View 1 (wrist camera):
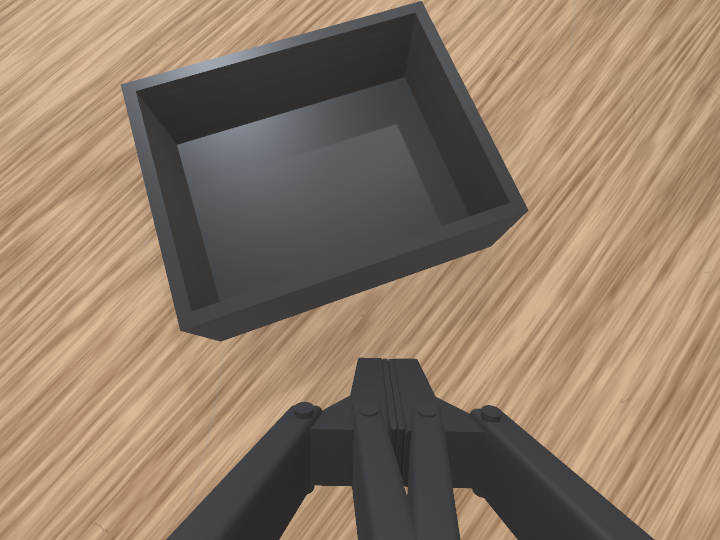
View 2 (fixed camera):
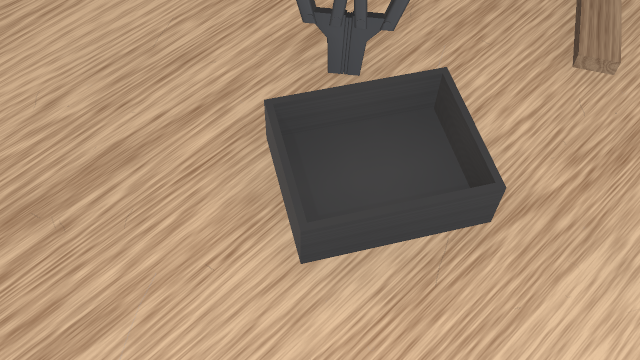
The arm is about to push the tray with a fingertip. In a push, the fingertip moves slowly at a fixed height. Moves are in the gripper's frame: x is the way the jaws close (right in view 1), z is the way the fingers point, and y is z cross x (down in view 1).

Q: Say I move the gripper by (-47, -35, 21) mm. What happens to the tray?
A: It slides, and turns clockwise by about 25° (seen from above).
